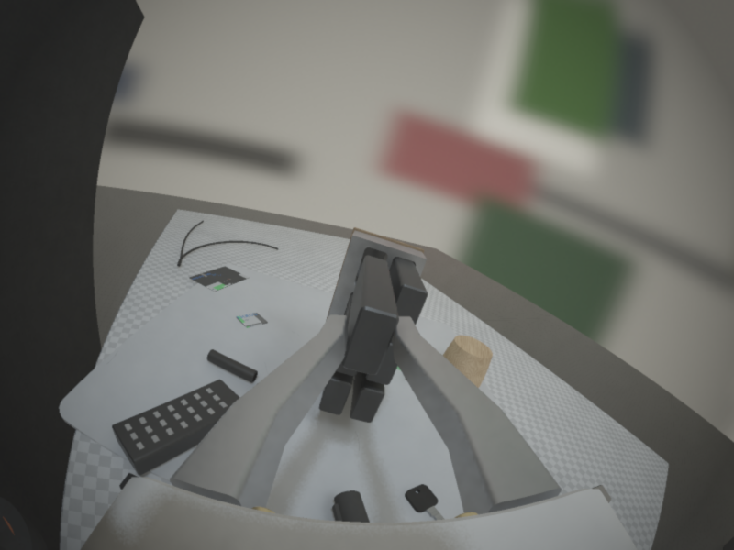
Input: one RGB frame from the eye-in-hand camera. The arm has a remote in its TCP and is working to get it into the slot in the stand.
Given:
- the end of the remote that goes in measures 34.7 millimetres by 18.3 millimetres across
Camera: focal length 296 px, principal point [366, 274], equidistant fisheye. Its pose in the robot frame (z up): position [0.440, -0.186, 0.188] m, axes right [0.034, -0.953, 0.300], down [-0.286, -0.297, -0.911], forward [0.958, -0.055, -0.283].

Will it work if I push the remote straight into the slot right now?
Yes. It's lined up and straight, so push it straight in.
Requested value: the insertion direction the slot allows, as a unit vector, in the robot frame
[1.00, 0.00, 0.00]
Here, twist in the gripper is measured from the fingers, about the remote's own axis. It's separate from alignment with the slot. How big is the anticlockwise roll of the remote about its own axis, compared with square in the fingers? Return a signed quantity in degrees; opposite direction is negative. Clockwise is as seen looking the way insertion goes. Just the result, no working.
-16
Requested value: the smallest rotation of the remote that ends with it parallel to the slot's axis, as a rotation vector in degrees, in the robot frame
[0, 0, -1]
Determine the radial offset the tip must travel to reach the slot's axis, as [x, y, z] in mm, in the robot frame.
[0.0, 0.0, -0.2]
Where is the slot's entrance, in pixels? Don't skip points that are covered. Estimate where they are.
[370, 270]
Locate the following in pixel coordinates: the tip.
[370, 278]
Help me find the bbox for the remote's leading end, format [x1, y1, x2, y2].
[354, 255, 386, 300]
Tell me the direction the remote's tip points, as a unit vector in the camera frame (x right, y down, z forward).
[0.01, -0.29, 0.96]
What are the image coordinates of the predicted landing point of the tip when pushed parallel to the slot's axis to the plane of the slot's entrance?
[370, 269]
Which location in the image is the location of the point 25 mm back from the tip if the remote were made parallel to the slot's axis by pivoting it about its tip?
[369, 289]
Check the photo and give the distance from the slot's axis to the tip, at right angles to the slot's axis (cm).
0.02 cm
